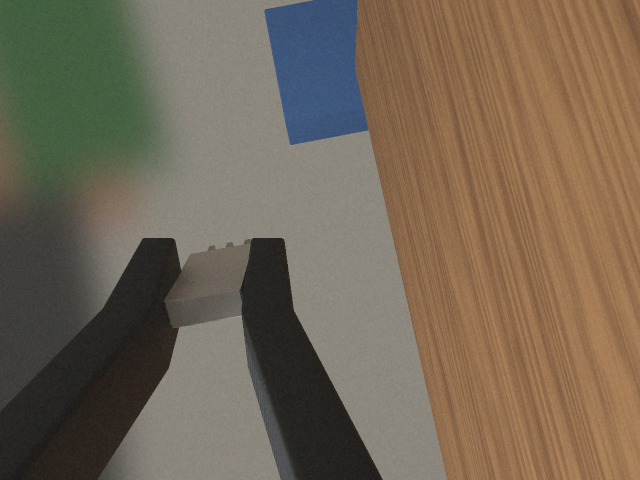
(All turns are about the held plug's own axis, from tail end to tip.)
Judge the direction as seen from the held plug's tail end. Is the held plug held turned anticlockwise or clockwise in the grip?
anticlockwise
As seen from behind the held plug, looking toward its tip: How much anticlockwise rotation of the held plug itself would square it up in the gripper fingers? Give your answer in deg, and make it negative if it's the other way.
-10.2
